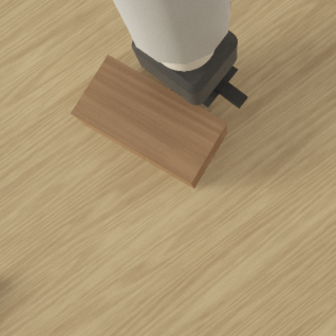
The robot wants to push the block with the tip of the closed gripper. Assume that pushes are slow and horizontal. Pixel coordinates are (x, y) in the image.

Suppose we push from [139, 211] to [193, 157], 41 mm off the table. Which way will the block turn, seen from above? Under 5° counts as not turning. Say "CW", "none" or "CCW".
CCW
